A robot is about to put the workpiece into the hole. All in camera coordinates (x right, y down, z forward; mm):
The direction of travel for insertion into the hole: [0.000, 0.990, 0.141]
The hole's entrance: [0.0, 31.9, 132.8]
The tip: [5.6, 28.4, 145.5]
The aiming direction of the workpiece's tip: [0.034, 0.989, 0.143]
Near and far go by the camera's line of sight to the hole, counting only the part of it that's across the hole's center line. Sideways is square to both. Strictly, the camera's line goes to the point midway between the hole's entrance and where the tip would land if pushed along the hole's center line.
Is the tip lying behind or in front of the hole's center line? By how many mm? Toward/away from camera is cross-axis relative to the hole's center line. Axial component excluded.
Behind, 13.2 mm
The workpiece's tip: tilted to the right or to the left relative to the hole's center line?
Right
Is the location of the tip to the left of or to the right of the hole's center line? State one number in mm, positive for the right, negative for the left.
5.3
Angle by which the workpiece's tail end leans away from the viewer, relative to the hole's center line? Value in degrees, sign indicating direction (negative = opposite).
0
